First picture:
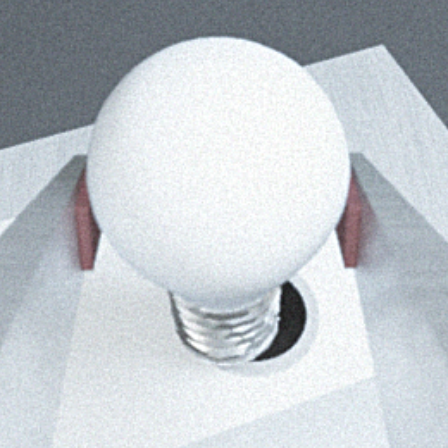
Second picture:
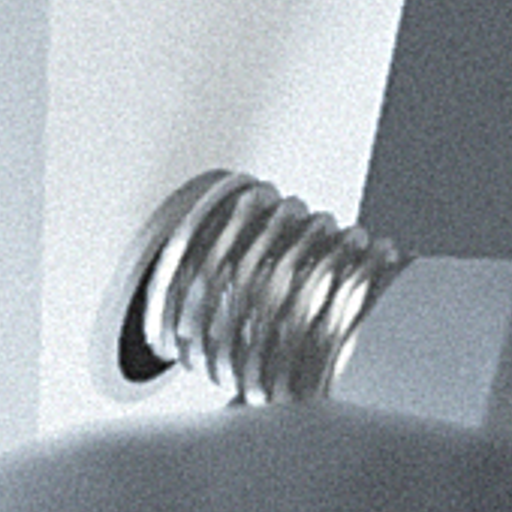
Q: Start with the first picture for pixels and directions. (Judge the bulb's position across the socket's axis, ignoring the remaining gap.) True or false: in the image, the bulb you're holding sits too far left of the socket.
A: True
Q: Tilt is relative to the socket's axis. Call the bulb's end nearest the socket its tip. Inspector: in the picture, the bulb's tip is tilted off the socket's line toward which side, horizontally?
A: Right
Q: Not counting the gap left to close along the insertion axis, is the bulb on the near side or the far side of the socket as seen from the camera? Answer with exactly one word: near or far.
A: near
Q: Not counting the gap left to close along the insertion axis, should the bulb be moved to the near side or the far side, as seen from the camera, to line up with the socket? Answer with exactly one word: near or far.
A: far
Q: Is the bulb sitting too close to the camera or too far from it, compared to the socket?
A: Too close
